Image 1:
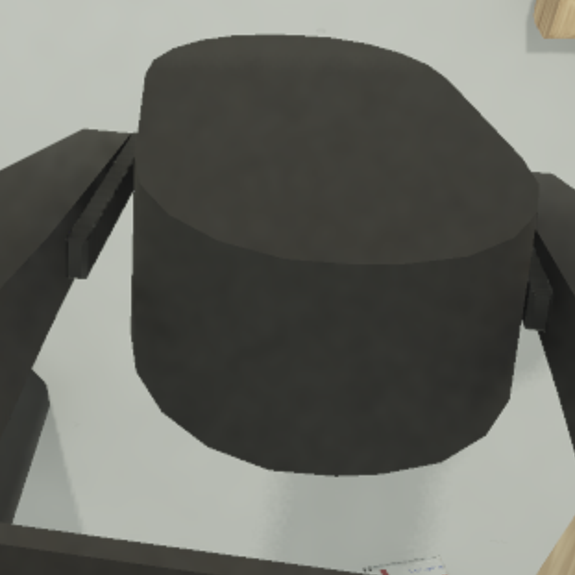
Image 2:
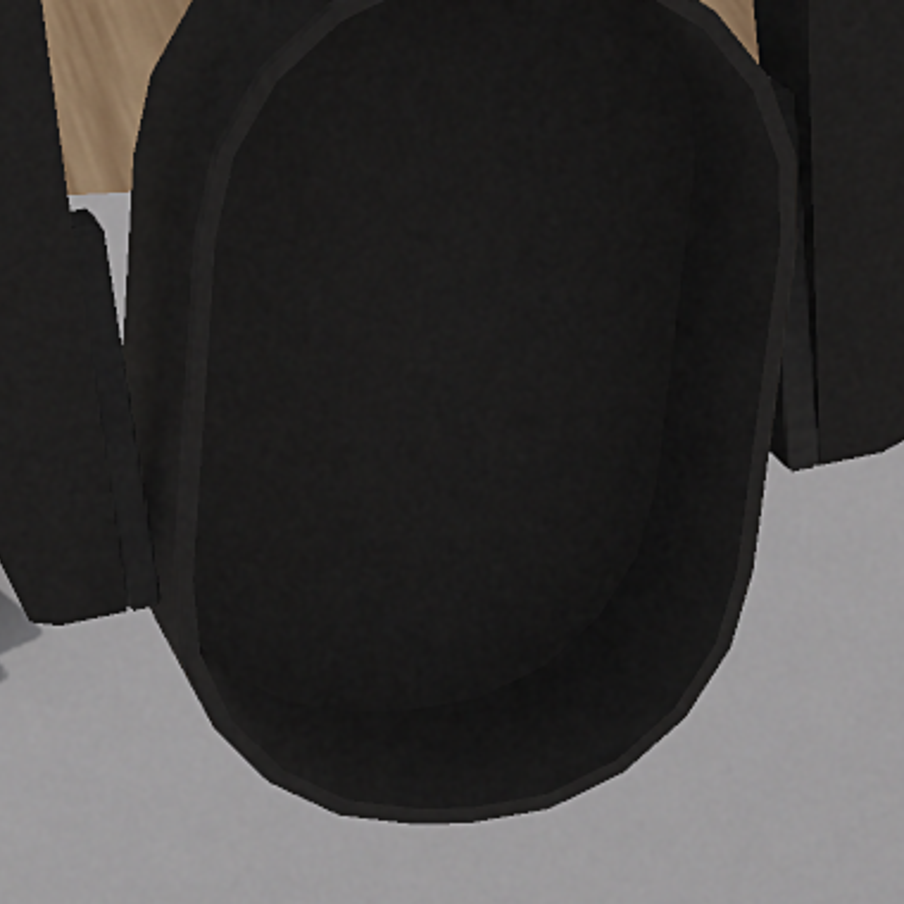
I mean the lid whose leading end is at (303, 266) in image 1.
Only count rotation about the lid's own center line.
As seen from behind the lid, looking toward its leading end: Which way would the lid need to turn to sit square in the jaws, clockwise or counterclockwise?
Clockwise

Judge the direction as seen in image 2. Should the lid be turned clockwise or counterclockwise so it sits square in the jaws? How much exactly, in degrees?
12° counterclockwise
